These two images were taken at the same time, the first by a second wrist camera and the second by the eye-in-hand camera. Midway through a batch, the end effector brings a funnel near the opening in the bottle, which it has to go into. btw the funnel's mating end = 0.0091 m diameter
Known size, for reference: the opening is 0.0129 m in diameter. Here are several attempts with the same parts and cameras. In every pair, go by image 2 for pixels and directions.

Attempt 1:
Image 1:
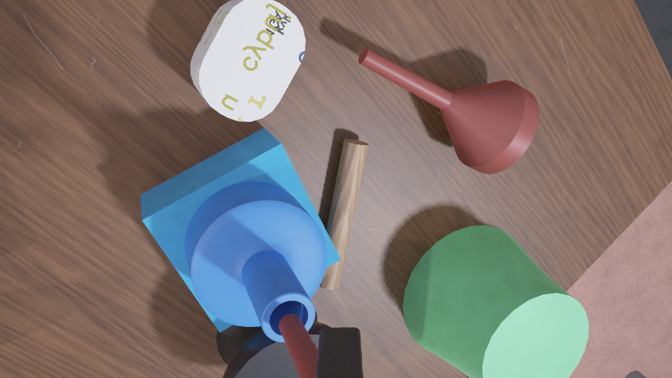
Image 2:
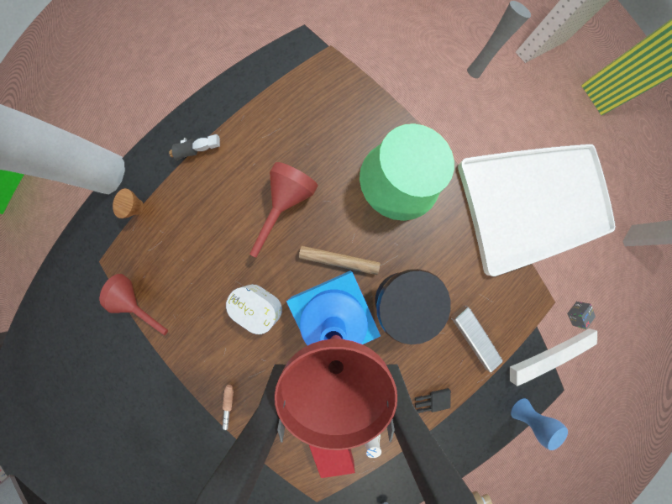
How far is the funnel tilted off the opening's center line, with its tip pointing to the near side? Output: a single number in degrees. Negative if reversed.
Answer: 0.0
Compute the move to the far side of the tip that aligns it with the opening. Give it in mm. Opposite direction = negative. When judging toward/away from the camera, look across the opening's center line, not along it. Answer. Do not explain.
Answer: 0.0
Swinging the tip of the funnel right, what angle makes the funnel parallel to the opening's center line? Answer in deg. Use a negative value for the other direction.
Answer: -0.1
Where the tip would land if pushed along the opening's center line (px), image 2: (336, 340)
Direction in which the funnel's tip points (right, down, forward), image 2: [0.00, 0.02, 1.00]

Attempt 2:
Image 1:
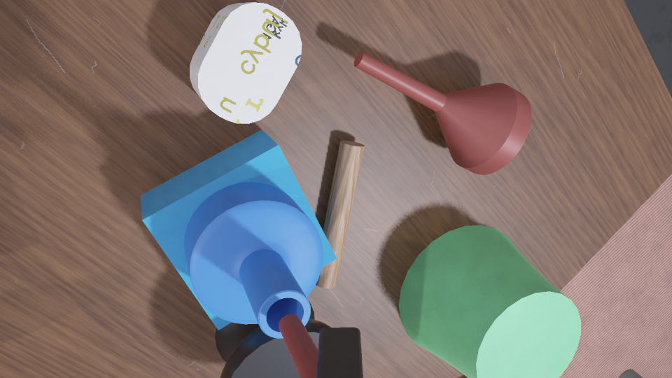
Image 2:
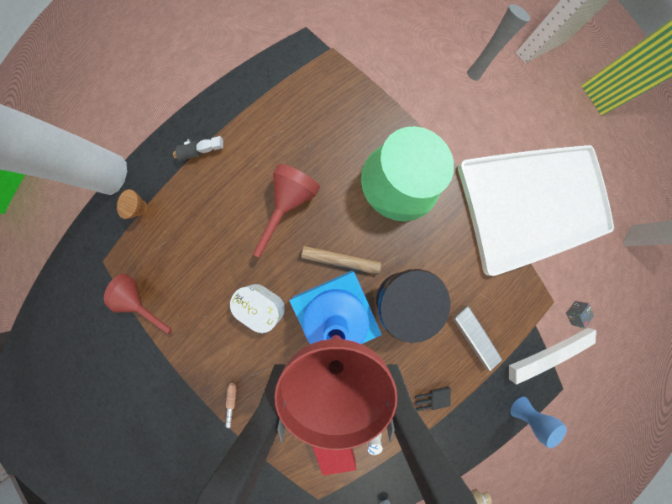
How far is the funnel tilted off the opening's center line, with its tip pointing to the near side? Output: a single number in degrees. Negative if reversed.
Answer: 0.0
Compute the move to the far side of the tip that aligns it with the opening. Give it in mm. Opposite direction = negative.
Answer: 0.0
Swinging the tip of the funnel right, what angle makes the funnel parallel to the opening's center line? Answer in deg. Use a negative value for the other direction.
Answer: 0.0
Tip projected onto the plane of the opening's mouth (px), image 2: (336, 338)
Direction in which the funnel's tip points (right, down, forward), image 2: [0.00, 0.02, 1.00]
